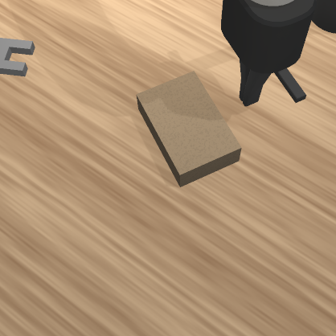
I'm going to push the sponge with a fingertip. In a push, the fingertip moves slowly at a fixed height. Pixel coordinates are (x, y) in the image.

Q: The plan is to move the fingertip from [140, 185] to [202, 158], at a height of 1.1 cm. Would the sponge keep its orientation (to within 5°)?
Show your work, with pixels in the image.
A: In the image, it goes mostly right.
The center of mass is at [187, 127].
The push's line passes below the center of mass.
Pushing right, below the center of mass, turns it counterclockwise.
Answer: No.
